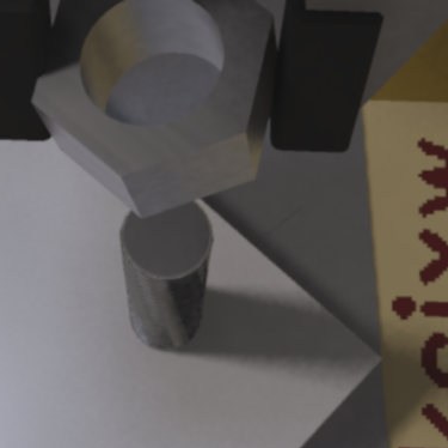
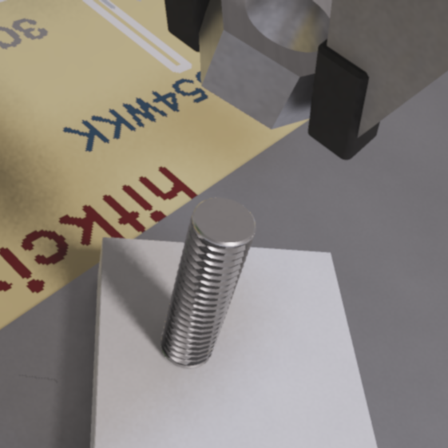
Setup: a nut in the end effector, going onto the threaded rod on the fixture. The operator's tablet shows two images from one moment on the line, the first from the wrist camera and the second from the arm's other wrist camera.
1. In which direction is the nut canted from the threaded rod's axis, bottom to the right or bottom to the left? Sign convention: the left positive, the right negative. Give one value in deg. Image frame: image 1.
-9
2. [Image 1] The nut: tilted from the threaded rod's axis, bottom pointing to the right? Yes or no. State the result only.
Yes
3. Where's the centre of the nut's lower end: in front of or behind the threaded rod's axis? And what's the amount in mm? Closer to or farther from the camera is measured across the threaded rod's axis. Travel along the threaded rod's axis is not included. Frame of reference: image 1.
Behind, 1.2 mm
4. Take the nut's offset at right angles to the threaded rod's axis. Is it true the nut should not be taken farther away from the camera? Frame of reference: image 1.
Yes
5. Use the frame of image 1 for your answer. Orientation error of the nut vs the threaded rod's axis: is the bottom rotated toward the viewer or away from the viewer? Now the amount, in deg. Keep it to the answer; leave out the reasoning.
Toward, 1 degree
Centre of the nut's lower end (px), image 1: (169, 112)
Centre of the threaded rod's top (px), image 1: (166, 233)
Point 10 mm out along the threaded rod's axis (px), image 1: (167, 205)
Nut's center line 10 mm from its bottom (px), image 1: (151, 59)
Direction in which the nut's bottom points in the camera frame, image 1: [0.18, 0.24, 0.95]
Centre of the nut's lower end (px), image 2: (263, 73)
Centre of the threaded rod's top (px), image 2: (224, 219)
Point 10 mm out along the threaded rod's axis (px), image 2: (236, 179)
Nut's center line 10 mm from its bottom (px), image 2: (290, 19)
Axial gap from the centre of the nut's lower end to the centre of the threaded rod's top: 32.0 mm
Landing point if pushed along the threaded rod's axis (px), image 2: (219, 222)
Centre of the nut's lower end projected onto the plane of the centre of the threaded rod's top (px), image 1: (167, 224)
